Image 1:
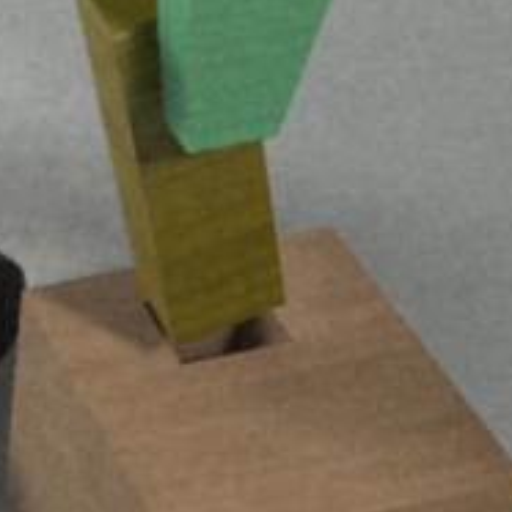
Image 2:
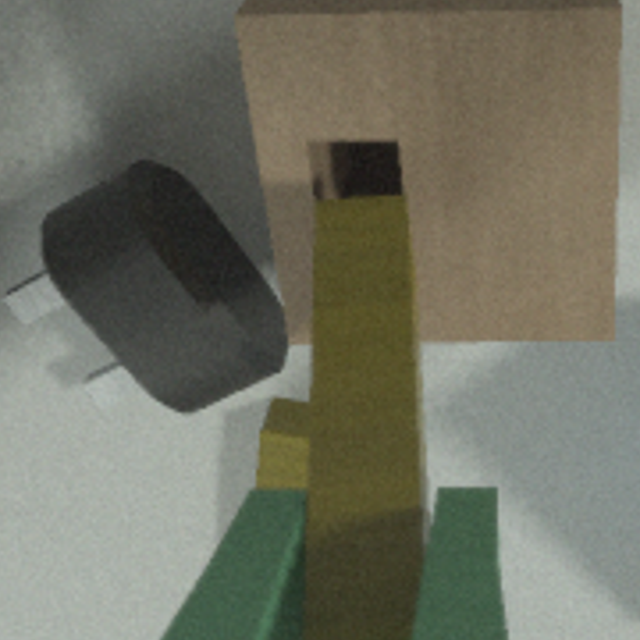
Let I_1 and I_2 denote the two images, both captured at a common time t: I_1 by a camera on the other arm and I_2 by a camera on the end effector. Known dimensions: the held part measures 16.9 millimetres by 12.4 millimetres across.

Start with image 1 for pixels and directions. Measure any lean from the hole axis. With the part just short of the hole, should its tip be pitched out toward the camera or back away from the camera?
Out toward the camera
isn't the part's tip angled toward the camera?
no
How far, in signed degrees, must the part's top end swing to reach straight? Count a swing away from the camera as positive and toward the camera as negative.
+14°
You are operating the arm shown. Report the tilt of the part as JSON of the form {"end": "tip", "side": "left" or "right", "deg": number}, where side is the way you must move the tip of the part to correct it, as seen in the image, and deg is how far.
{"end": "tip", "side": "left", "deg": 10}
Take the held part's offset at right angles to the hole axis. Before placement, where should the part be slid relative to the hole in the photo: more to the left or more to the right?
It should be slid more to the right.
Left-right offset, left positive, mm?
1.3 mm
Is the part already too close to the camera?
Yes
